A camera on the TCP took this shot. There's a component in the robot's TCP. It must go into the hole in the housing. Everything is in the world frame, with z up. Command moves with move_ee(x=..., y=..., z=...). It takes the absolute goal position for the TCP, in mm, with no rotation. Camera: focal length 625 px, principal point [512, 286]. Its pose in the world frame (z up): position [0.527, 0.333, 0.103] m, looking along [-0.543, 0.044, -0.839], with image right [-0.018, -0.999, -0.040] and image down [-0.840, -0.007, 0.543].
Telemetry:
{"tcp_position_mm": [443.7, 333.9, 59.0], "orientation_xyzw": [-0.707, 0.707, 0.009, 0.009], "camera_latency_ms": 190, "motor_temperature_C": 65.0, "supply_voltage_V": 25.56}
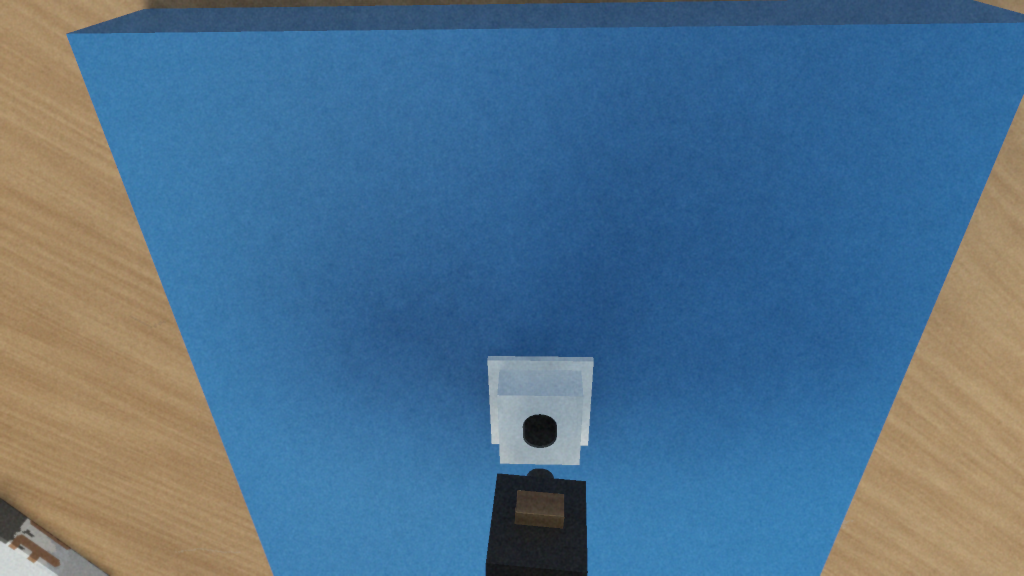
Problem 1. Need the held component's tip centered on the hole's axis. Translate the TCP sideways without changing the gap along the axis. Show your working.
Now at [443.7, 333.9, 59.0]
Move by [5.1, 0.1, 0.0]
x: 443.7 + 5.1 = 448.8
y: 333.9 + 0.1 = 334.0
z: 59.0 + 0.0 = 59.0
Answer: move_ee(x=448.8, y=334.0, z=59.0)
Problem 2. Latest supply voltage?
25.56 V
